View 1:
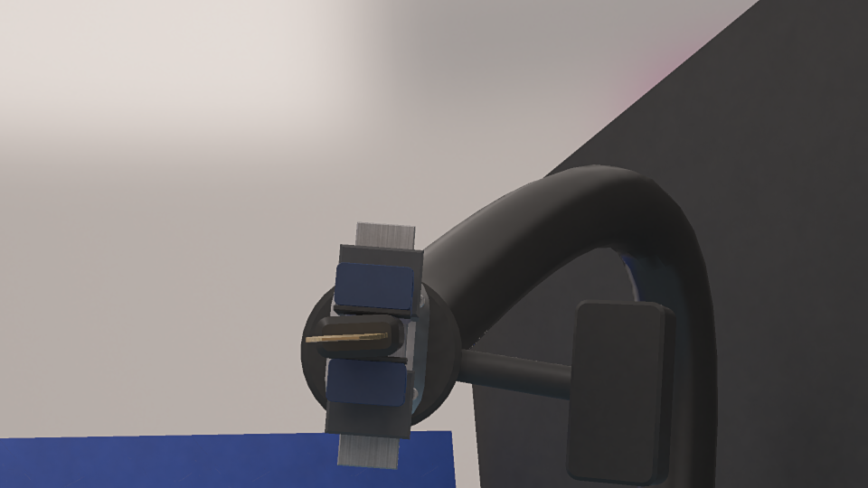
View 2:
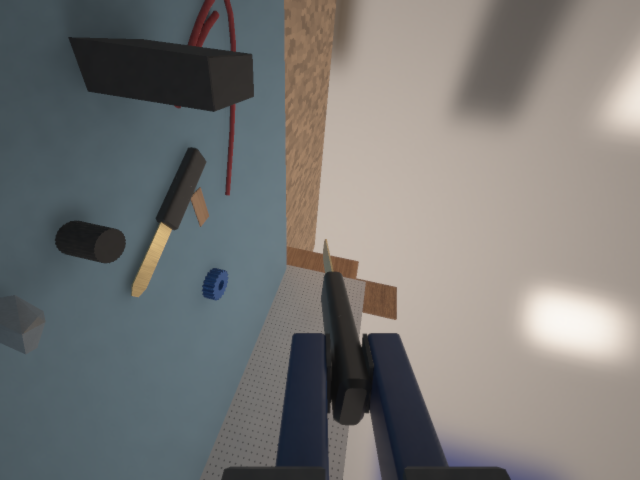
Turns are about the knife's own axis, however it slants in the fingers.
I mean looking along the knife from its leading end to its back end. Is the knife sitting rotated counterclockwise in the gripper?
yes
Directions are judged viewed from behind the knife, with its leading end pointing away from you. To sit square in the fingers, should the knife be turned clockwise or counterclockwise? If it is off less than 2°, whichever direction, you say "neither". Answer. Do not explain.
counterclockwise
